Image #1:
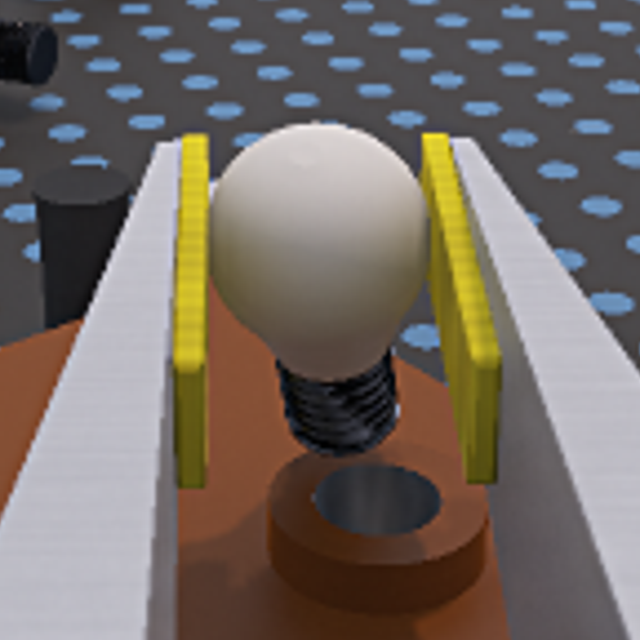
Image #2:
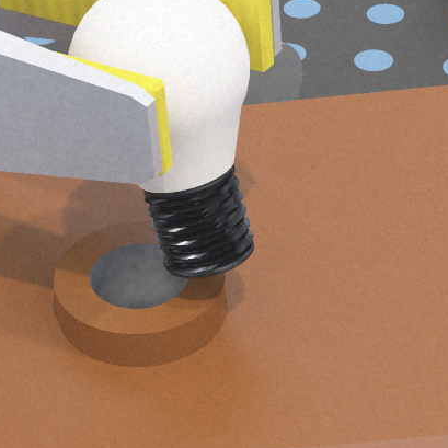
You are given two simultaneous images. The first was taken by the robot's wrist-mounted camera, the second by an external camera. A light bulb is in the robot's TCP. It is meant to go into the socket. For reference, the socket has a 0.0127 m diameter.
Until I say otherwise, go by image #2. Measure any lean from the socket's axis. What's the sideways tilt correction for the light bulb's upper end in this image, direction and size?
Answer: Right, 11.0°
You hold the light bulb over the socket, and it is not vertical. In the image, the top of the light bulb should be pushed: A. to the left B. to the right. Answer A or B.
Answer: B
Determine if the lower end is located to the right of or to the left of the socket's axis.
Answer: right
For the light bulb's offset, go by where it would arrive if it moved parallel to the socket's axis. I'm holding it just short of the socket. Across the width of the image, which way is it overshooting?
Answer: To the right.
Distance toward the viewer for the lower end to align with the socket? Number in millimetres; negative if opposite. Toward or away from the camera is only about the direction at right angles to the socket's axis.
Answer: -2.5
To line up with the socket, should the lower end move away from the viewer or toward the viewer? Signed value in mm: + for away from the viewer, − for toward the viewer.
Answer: +2.5
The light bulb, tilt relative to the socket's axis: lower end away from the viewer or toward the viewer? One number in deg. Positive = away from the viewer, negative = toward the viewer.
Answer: -16.3
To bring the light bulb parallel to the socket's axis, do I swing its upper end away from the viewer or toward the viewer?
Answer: toward
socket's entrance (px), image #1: [377, 498]
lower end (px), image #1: [342, 414]
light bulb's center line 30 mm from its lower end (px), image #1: [313, 203]
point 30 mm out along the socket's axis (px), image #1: [383, 225]
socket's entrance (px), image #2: [138, 275]
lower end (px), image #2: [209, 257]
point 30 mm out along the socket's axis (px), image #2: [123, 81]
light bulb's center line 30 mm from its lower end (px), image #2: [148, 34]
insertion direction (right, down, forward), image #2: [0.11, 0.78, 0.62]
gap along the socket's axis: 4.3 mm
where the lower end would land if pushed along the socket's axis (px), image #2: [211, 283]
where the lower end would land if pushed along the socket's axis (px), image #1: [342, 450]
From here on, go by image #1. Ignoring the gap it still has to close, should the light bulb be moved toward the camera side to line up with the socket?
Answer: Yes
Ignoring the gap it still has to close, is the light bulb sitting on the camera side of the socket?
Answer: No
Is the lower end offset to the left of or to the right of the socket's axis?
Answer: left
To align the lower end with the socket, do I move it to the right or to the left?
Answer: right
